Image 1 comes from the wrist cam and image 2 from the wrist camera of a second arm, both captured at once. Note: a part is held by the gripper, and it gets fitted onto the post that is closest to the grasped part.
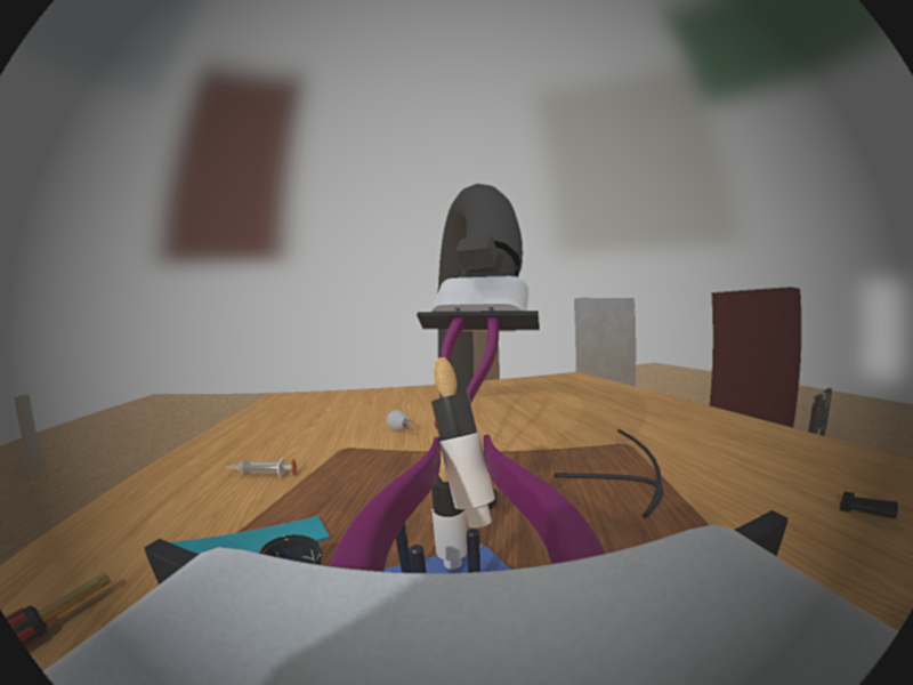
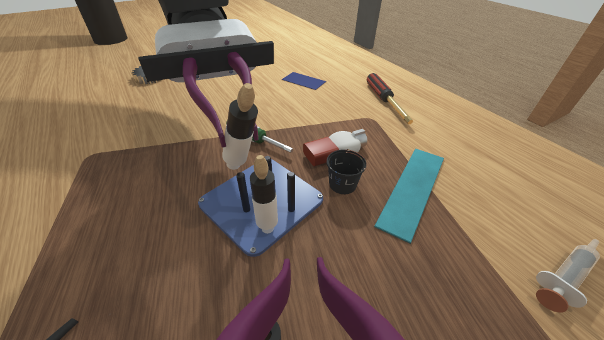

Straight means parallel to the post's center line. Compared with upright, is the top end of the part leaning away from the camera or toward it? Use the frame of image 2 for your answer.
toward

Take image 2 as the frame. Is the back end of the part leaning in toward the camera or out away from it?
toward

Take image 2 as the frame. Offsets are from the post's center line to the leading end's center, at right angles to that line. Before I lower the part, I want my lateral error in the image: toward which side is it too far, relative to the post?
The left.

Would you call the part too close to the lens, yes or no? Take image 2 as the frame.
No

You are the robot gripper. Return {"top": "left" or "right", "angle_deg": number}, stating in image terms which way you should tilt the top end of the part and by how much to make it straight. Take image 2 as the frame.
{"top": "left", "angle_deg": 12}
